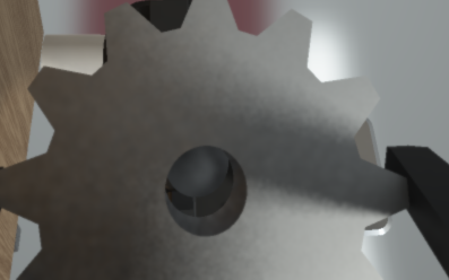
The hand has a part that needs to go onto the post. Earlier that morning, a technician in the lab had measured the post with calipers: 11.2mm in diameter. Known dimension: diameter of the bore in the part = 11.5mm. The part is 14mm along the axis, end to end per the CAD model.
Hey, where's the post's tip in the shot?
(196, 161)
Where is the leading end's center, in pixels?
(199, 178)
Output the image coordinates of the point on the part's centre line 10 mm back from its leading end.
(203, 186)
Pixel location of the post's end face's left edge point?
(164, 162)
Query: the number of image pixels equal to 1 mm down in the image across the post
6.2
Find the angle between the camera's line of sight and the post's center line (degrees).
6 degrees
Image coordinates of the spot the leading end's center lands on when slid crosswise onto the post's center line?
(198, 164)
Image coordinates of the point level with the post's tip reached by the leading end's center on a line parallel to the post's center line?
(197, 175)
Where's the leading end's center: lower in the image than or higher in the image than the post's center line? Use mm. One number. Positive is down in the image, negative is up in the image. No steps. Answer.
2.2
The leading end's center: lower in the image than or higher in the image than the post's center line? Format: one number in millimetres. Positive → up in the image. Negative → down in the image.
-2.2
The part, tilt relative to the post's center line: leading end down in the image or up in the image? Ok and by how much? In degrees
0 degrees
